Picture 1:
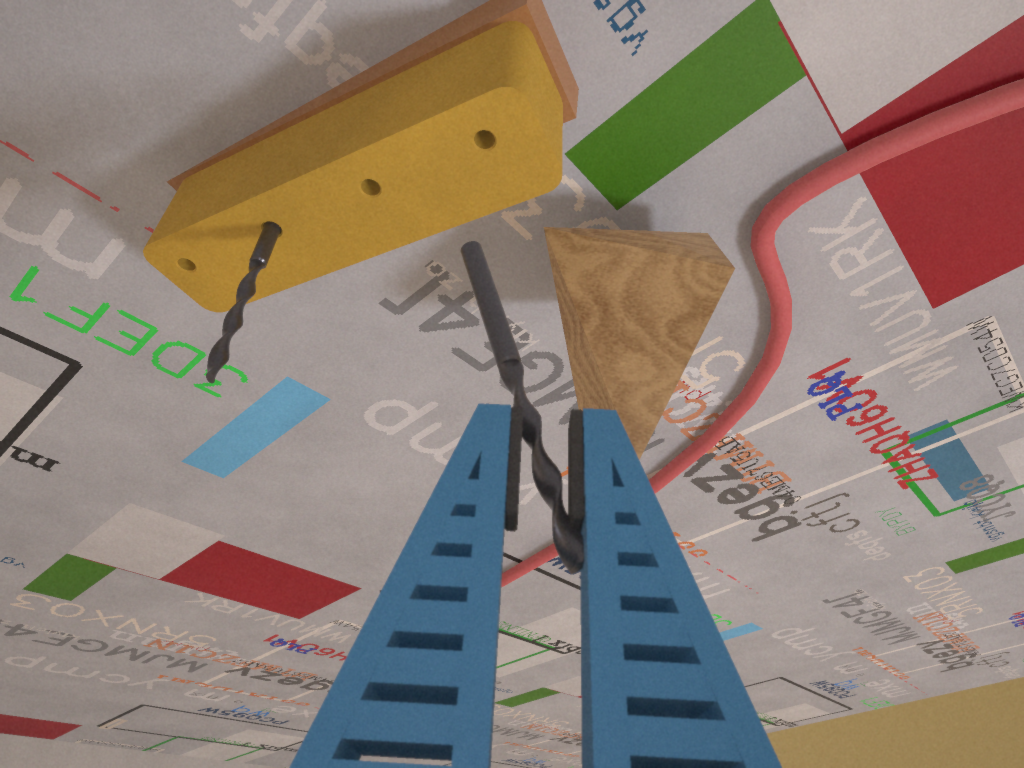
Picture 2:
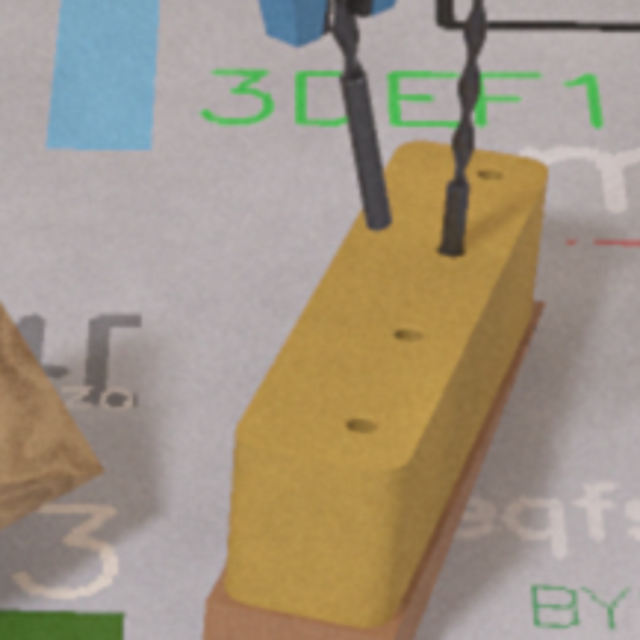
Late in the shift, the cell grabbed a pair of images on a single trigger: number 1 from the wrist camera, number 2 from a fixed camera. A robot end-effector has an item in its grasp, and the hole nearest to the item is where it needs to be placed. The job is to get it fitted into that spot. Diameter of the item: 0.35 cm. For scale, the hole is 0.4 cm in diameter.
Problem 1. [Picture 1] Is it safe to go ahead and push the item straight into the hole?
Not yet. Tilt the item's rear end 17.8° left, pivoting on its leading end. Then push it straight in.
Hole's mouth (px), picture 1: (484, 140)
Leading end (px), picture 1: (470, 248)
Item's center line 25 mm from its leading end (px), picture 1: (510, 366)
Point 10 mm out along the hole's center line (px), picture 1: (480, 172)
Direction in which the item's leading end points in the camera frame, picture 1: [-0.26, -0.78, 0.57]
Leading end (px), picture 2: (379, 224)
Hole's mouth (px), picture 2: (361, 423)
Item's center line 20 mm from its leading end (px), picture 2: (357, 103)
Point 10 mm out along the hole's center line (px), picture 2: (367, 359)
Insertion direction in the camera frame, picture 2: [0.01, 0.83, 0.56]
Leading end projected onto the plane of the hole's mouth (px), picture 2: (361, 423)
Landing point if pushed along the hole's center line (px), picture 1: (484, 141)
